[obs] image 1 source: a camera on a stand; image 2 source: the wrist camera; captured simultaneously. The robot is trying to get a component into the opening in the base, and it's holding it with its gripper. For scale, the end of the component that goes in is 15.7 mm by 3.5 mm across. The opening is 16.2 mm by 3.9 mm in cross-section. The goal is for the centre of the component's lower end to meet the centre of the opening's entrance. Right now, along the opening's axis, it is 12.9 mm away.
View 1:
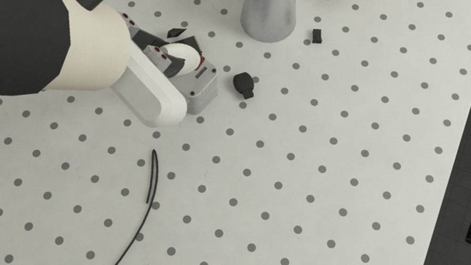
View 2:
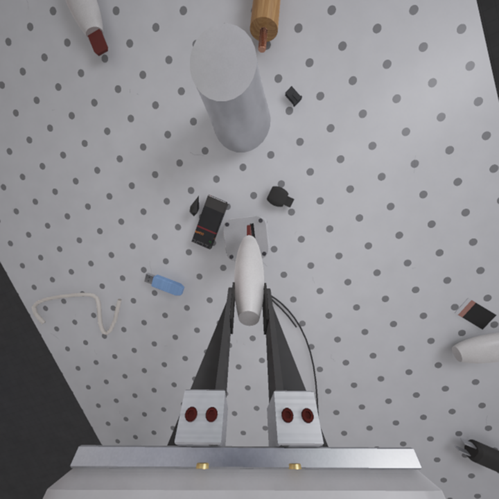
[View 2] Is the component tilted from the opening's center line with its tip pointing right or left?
left

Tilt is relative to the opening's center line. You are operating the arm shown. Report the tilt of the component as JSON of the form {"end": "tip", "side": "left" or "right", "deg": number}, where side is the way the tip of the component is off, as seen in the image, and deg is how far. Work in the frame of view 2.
{"end": "tip", "side": "left", "deg": 5}

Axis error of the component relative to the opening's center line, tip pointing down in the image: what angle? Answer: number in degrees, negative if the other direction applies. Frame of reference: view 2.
-33

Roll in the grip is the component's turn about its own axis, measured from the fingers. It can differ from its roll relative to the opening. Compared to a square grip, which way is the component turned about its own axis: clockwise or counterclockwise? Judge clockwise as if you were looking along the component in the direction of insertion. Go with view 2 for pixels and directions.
counterclockwise

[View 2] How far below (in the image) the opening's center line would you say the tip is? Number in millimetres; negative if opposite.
-2.1

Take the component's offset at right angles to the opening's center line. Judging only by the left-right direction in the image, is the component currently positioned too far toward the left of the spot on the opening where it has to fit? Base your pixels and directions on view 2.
Yes

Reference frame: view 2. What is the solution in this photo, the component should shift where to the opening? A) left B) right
B
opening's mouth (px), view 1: (201, 72)
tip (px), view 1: (200, 63)
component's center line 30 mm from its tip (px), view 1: (188, 61)
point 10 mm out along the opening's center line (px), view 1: (200, 67)
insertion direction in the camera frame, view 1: [-0.01, 0.42, 0.91]
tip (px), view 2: (249, 230)
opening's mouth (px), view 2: (252, 231)
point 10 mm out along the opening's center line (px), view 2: (251, 232)
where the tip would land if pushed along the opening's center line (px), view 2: (250, 229)
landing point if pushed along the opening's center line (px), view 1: (201, 70)
